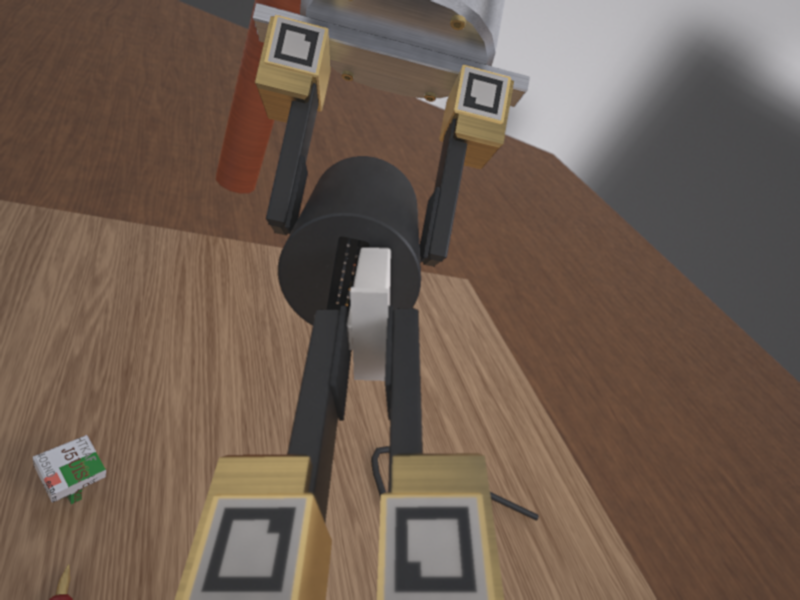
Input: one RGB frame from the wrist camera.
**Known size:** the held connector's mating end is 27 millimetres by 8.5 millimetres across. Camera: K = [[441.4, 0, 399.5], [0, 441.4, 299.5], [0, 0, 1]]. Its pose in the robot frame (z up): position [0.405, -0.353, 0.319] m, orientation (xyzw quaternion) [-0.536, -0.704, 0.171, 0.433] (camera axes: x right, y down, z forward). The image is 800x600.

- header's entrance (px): (346, 278)
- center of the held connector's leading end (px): (375, 287)
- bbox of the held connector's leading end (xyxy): [360, 247, 390, 323]
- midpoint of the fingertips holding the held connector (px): (369, 325)
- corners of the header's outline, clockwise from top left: (338, 235), (370, 242), (354, 317), (325, 312)
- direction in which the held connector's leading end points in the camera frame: [0.01, -0.55, 0.84]
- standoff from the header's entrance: 2.6 mm
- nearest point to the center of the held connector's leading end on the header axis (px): (345, 283)

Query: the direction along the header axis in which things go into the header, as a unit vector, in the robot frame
[-1.00, 0.00, -0.08]

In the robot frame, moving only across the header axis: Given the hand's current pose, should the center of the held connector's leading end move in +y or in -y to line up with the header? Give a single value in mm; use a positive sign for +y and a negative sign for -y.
-8.7

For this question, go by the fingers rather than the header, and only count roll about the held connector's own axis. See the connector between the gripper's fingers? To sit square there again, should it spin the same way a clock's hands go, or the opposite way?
It should spin the opposite way to a clock's hands, by 3°.

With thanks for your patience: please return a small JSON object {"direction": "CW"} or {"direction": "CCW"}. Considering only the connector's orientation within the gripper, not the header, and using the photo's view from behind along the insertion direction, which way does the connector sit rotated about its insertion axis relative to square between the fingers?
{"direction": "CW"}

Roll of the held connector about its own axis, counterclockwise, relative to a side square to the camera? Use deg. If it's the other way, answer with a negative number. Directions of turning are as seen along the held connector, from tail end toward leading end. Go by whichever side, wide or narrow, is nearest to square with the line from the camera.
+6

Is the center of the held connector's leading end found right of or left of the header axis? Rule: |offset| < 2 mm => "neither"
right

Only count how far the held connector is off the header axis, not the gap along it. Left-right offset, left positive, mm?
-9.1 mm

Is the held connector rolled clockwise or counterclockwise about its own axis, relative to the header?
counterclockwise

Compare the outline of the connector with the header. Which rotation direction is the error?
Counterclockwise
